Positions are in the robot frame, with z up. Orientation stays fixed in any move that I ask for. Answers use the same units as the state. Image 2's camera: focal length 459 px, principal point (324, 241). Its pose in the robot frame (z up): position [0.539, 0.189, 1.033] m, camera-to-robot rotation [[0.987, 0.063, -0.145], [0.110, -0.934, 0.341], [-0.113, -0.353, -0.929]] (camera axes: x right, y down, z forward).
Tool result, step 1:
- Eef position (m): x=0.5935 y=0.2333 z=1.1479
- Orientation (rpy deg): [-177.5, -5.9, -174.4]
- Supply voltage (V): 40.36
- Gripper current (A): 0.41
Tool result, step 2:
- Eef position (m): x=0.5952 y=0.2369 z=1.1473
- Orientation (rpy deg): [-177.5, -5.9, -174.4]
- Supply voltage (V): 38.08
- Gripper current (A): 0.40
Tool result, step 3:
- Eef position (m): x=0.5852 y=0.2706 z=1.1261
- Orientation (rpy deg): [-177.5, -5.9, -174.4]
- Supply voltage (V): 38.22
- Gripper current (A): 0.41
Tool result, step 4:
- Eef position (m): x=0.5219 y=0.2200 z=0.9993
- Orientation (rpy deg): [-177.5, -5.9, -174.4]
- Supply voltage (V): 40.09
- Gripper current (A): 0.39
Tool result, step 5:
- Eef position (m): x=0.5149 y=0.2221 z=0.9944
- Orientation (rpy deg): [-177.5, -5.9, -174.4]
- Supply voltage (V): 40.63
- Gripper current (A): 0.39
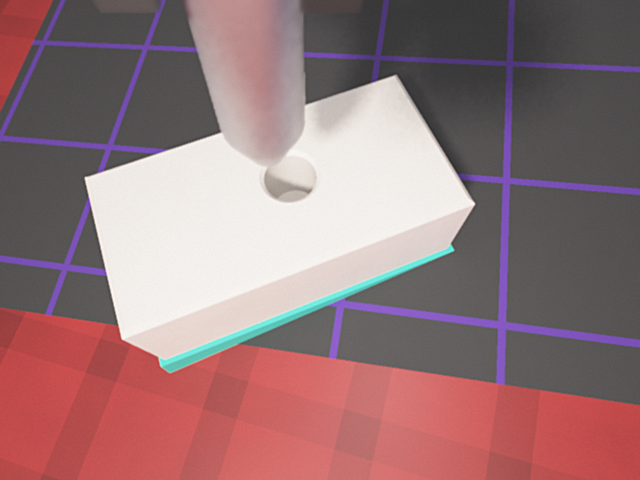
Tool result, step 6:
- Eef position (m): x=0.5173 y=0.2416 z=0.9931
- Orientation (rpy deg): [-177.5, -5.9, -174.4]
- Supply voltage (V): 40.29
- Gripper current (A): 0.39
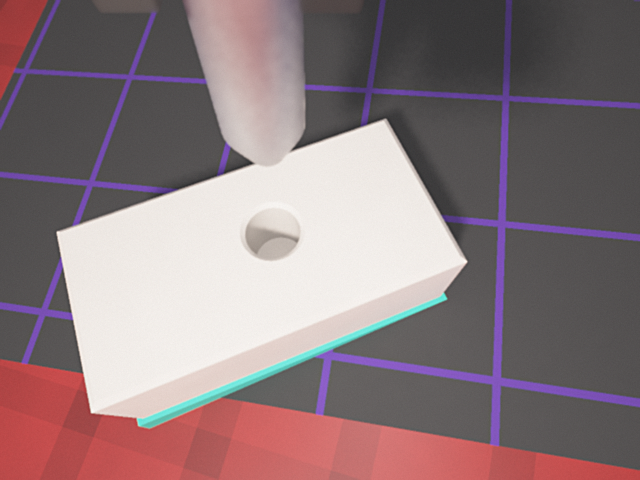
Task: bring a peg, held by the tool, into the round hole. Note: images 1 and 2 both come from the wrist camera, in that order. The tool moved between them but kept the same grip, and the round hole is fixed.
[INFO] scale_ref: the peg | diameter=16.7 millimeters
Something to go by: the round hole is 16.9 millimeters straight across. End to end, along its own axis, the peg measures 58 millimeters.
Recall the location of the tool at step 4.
x=0.5219 y=0.2200 z=0.9993

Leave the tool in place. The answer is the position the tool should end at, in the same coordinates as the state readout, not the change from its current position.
x=0.5173 y=0.2416 z=0.9931

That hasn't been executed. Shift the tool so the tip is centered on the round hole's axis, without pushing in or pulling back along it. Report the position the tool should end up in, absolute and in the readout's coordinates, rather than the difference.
x=0.5138 y=0.2409 z=0.9935
